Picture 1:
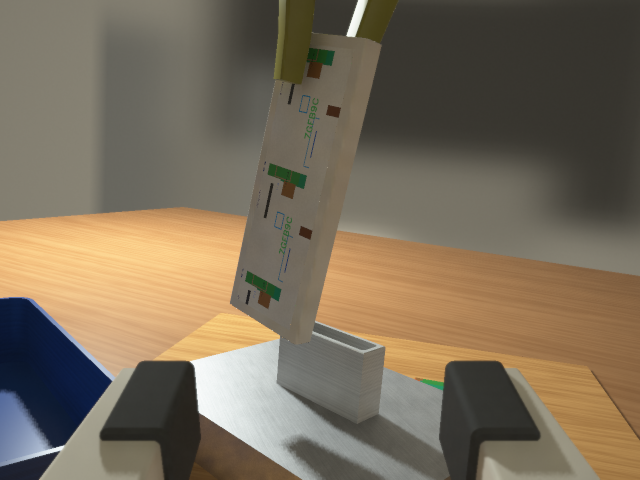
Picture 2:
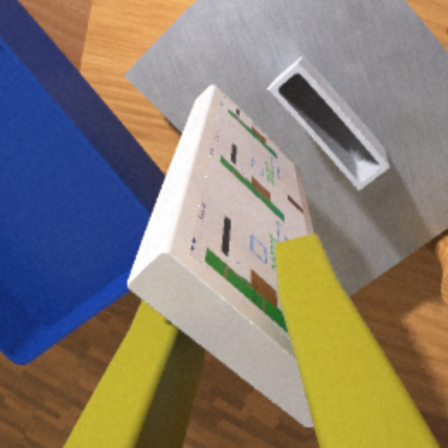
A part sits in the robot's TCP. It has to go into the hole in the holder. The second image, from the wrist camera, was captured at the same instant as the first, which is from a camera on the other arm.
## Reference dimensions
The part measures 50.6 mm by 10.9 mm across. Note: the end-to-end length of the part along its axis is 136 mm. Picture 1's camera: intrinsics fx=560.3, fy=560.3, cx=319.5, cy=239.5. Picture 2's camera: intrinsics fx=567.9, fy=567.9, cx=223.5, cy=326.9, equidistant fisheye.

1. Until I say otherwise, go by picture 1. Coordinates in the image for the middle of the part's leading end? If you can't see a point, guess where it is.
(268, 321)
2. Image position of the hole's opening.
(331, 333)
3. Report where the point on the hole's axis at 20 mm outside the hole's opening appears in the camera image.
(334, 294)
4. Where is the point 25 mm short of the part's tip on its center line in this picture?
(278, 274)
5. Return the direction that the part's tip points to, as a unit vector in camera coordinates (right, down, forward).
[-0.22, 0.95, 0.21]
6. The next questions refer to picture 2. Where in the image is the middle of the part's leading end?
(249, 135)
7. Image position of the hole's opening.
(330, 128)
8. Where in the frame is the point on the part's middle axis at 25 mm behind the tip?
(249, 155)
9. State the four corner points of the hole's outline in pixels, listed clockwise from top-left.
(276, 89), (297, 71), (381, 167), (359, 183)
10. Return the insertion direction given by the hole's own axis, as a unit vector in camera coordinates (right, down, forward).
[0.19, -0.53, 0.83]
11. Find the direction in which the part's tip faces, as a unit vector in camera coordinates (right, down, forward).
[0.04, -0.59, 0.81]
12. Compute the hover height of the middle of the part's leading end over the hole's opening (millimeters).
5
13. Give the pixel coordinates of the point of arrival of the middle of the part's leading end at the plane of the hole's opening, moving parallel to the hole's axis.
(251, 133)
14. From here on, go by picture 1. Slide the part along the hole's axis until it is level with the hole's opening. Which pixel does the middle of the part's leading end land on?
(267, 331)
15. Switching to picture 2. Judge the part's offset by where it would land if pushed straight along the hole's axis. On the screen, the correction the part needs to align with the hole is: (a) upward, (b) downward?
(a) upward
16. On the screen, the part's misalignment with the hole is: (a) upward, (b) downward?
(b) downward
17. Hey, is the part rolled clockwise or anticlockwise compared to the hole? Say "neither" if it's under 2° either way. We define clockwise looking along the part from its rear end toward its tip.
neither
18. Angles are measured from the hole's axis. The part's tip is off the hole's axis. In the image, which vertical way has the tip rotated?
Up
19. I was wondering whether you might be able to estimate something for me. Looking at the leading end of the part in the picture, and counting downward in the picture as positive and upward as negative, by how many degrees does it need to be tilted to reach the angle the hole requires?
+4°
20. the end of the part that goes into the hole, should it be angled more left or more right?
right
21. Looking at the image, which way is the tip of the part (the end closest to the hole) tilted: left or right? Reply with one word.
left
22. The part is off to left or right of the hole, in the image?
Left
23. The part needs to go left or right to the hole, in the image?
Right
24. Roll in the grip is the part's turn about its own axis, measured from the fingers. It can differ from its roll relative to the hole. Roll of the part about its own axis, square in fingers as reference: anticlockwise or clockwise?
anticlockwise
